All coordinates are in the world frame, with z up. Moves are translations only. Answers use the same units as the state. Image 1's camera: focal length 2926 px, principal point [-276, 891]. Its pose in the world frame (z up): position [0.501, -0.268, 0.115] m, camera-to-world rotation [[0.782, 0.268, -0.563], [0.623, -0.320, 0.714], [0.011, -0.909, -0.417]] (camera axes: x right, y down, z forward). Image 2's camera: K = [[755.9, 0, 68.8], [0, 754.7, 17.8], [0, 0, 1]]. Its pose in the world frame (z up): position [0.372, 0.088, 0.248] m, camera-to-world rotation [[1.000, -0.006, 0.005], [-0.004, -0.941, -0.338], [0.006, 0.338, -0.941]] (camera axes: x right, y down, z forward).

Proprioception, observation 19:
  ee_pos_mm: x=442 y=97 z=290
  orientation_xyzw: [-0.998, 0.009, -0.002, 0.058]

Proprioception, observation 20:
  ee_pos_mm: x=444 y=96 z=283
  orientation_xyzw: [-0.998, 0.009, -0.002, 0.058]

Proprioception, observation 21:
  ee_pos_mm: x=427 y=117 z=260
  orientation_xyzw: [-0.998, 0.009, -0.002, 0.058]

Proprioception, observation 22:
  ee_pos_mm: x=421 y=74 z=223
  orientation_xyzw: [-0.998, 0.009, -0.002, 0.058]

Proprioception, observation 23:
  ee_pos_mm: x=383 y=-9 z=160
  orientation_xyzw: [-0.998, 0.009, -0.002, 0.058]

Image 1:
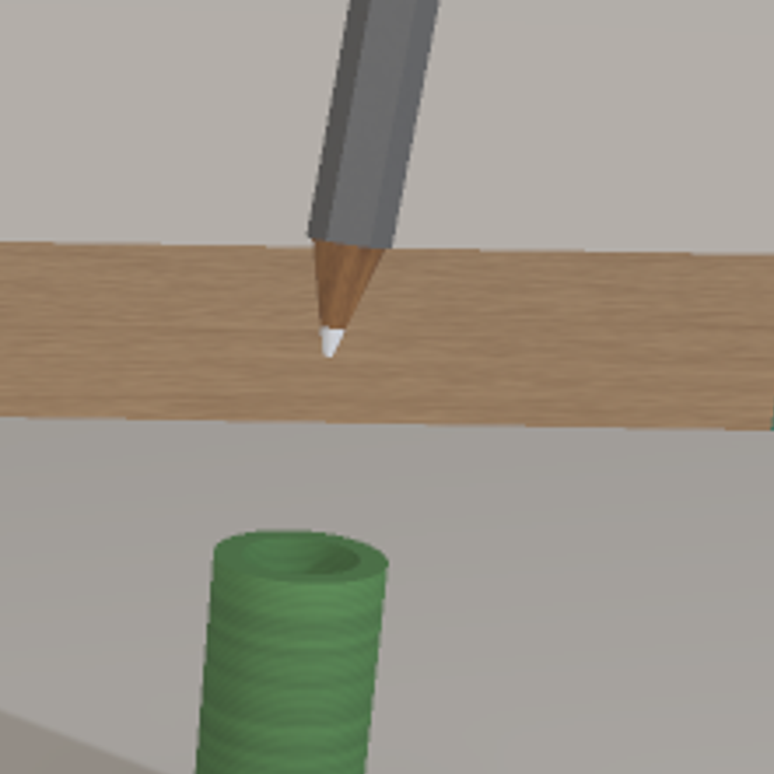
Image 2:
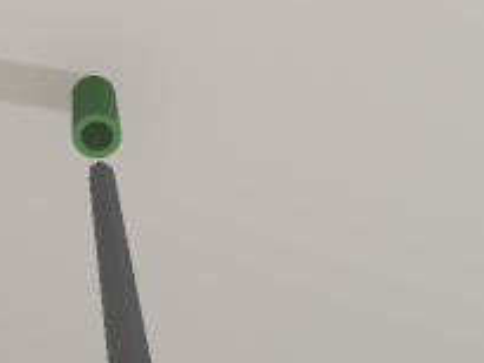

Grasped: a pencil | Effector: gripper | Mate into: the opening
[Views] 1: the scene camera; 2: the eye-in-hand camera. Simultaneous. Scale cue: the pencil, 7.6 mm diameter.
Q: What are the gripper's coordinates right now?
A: x=383 y=-9 z=160
